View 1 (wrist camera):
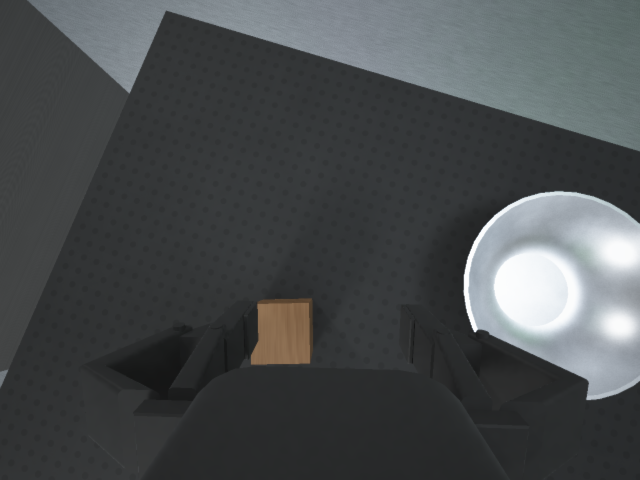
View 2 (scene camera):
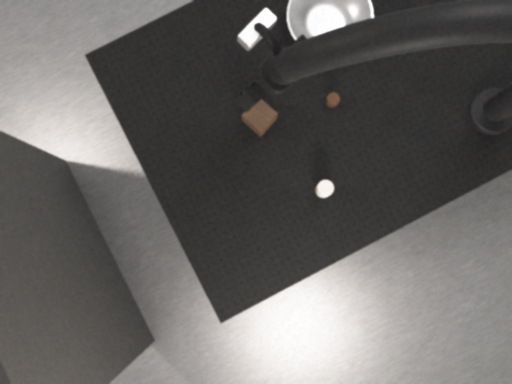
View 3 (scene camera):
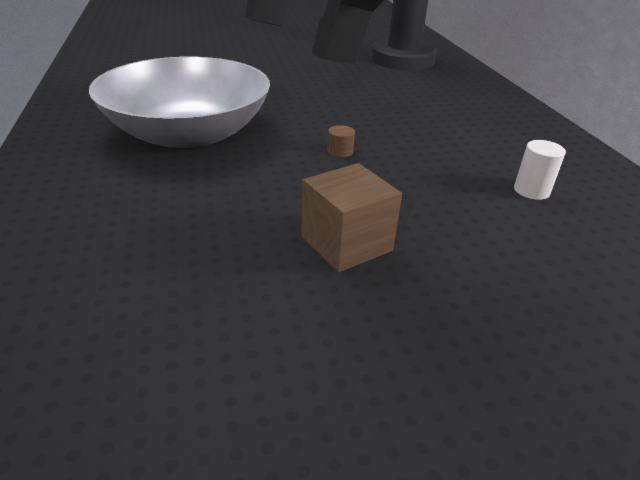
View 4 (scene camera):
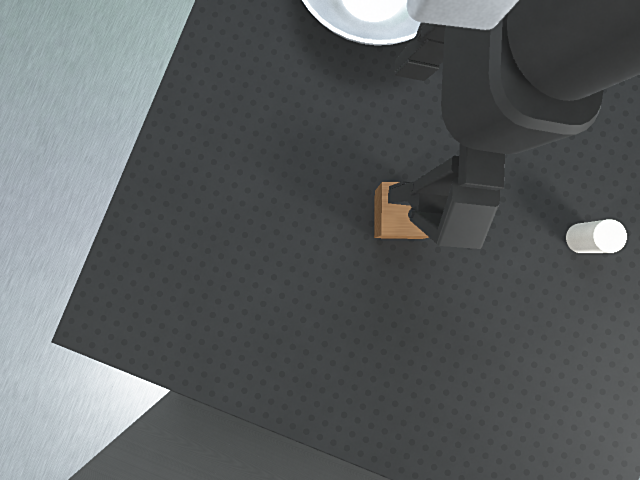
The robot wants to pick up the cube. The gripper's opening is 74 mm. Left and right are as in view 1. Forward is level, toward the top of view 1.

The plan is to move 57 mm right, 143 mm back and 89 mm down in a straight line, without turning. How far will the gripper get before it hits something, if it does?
All the way
